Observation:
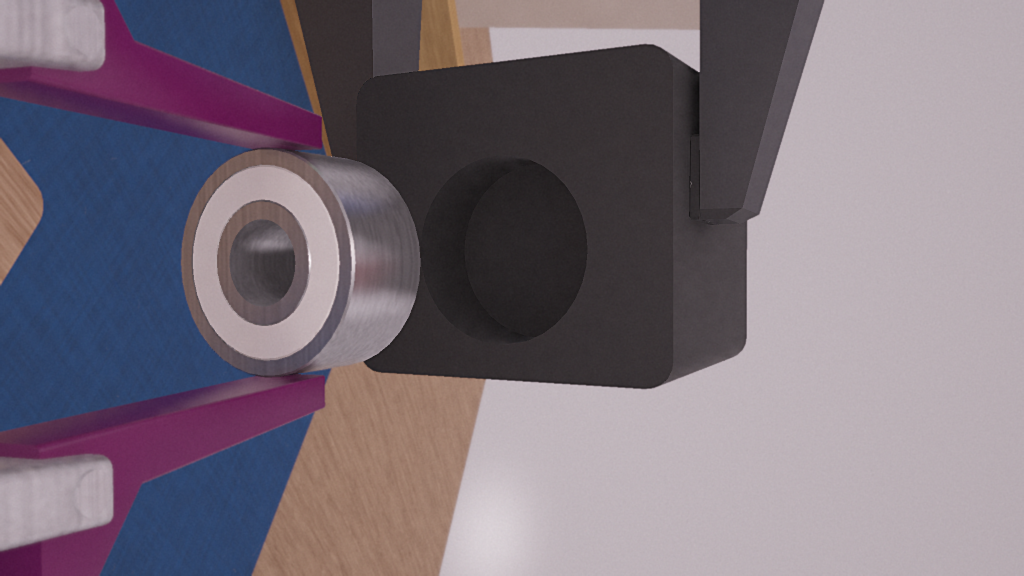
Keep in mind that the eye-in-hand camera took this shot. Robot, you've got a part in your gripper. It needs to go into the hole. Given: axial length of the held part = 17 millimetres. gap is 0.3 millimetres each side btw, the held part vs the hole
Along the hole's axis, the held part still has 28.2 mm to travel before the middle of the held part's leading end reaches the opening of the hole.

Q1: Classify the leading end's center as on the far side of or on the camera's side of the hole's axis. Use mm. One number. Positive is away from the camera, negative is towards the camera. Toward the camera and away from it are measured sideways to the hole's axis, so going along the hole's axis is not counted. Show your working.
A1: Leading end at [333, 262], hole at [500, 250]
Gap along the axis ≈ 28.2 mm
Pushed straight in, it lands at [427, 261]
Its miss has a component of 72.2 px away from the camera
Scale that way ≈ 4.61 px/mm
Offset = 72.2 / 4.61 = 15.7 mm
Final answer: 15.7
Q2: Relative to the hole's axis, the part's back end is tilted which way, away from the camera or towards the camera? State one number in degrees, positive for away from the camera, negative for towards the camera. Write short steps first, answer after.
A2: Leading end at [333, 262]
10 mm back along its center line: [291, 262]
If it were straight, that would be at [292, 262]
The difference has a component of 0.4 px away from the camera
At about 5.04 px/mm, that's 0.4 / 5.04 = 0.1 mm
Its back end leans asin(0.1 / 10) = 1° that way, so its leading end points towards the camera
Final answer: 1
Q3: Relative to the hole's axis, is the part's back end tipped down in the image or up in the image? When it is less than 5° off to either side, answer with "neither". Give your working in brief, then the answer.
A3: Leading end at [333, 262]
10 mm back along its center line: [291, 262]
If it were straight, that would be at [292, 262]
The difference has a component of 0.2 px down in the image
At about 6.51 px/mm, that's 0.2 / 6.51 = 0.0 mm
Its back end leans asin(0.0 / 10) = 0° that way
Final answer: neither
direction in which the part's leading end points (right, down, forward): [0.47, -0.03, 0.88]
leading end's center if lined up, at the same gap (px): [413, 248]
